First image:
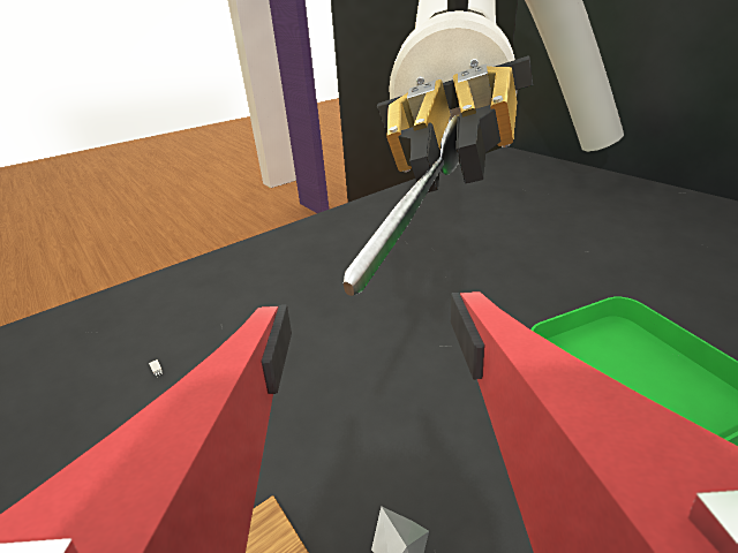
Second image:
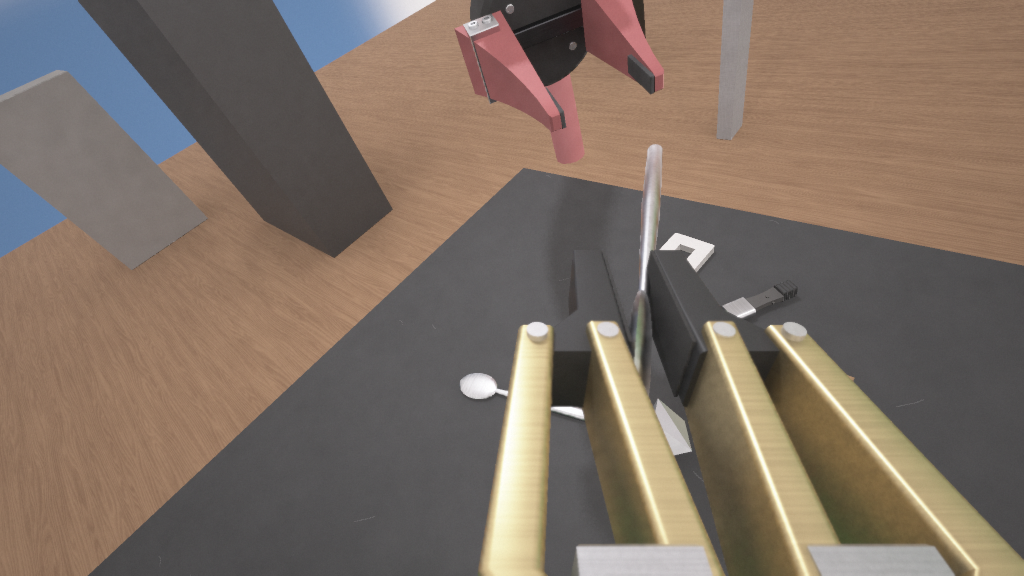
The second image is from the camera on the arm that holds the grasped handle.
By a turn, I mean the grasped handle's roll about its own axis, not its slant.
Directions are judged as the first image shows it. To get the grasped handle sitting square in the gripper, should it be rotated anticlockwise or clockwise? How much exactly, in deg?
Anticlockwise, 12°

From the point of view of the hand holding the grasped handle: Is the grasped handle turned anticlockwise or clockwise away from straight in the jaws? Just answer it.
Anticlockwise

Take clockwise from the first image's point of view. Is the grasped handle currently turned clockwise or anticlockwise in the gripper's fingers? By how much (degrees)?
Clockwise, 12°

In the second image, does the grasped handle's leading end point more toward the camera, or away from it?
Away

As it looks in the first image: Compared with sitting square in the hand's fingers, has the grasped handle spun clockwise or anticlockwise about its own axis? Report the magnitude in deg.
Clockwise, 12°
